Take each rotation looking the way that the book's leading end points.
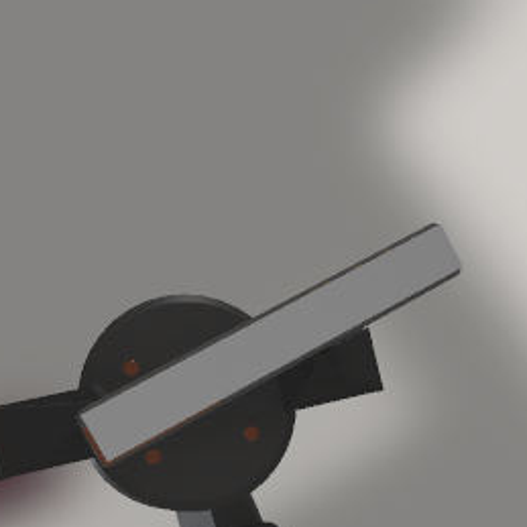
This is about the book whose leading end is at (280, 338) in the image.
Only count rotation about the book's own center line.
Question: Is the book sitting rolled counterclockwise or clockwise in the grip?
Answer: Clockwise
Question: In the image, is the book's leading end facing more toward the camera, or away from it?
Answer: Toward
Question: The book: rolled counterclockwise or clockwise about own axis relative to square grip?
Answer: Clockwise
